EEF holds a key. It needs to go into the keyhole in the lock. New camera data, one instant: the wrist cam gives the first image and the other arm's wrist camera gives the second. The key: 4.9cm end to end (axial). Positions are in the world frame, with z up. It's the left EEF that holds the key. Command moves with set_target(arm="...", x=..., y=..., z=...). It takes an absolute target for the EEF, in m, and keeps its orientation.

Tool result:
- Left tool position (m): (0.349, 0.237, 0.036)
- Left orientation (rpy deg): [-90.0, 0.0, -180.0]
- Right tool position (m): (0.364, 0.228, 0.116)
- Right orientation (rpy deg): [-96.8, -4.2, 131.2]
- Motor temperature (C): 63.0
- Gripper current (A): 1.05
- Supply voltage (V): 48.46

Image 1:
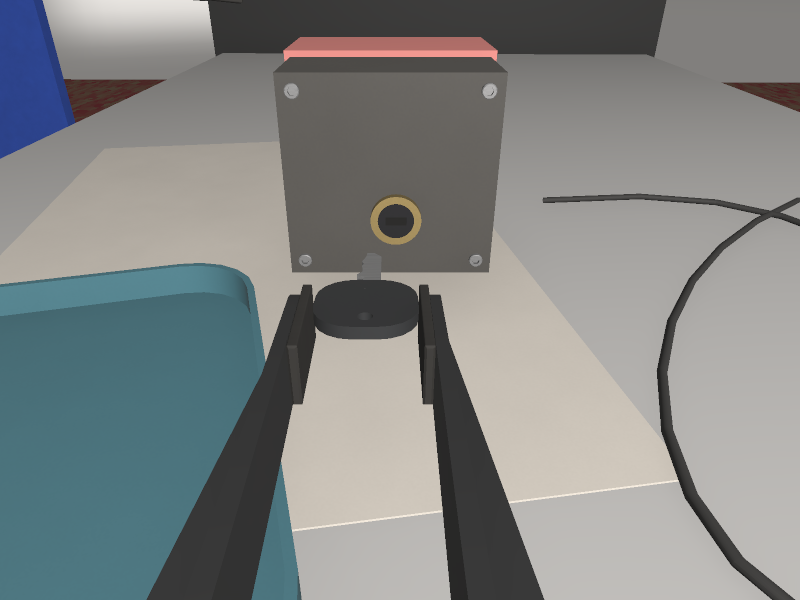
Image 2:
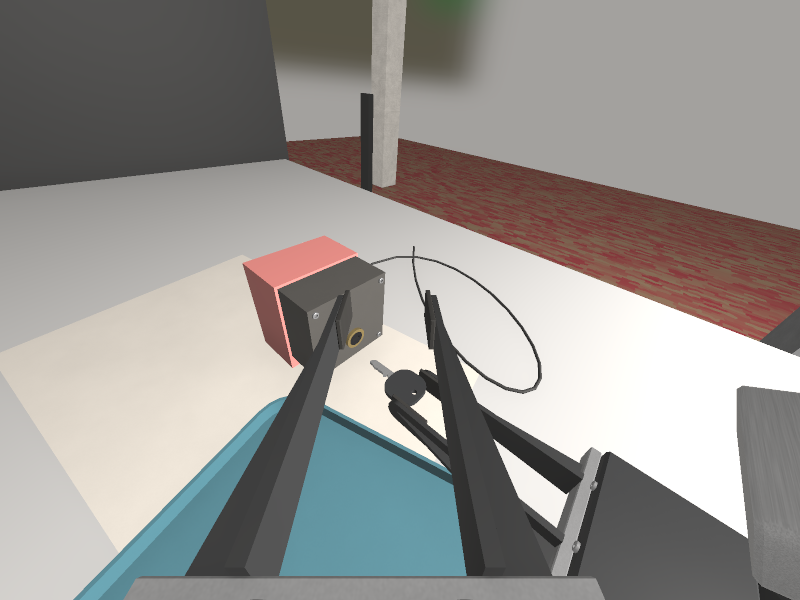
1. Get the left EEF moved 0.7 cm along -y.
set_target(arm="left", x=0.349, y=0.230, z=0.036)
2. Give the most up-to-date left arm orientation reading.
[-90.0, 0.0, -180.0]
